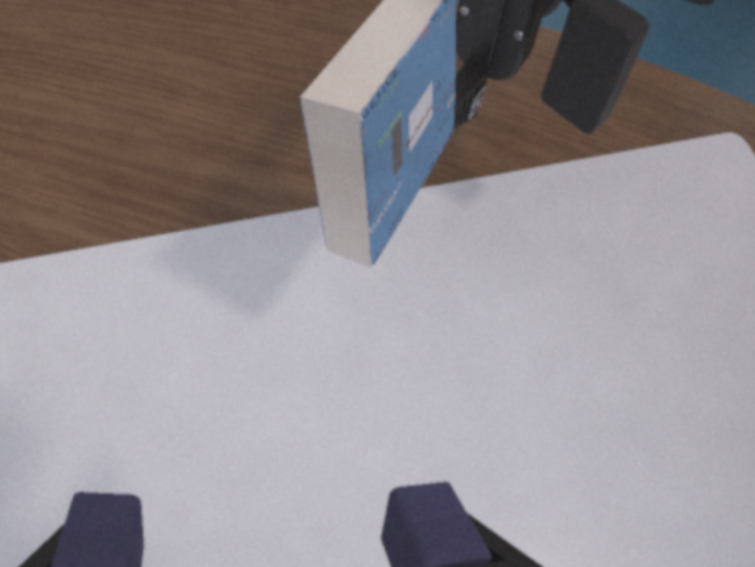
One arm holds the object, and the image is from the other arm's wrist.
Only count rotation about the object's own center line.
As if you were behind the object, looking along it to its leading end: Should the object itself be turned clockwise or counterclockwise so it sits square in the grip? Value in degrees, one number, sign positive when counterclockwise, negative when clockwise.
+9

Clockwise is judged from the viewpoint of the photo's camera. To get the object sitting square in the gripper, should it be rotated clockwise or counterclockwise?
clockwise

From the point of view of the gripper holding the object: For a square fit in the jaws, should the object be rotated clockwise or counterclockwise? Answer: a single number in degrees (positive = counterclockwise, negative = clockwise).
+9

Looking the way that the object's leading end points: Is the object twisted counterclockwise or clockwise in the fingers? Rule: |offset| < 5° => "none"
clockwise
